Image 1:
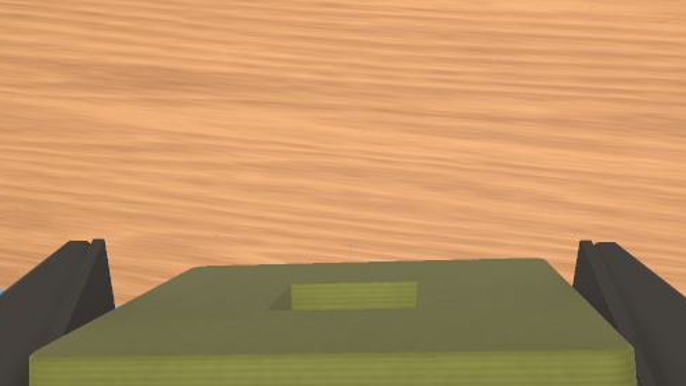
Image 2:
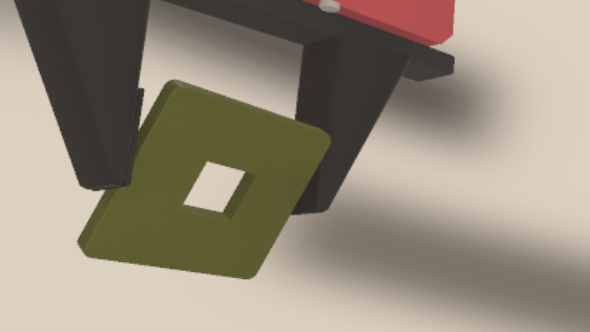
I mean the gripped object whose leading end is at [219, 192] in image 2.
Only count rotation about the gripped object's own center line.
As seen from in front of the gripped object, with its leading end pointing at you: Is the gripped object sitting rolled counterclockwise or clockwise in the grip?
clockwise
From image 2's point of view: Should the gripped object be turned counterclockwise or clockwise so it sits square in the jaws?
counterclockwise
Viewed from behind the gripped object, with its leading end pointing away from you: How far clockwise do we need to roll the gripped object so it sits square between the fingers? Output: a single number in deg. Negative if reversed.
6
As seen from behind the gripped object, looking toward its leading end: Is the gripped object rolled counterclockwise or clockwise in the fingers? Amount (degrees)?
counterclockwise, 6°
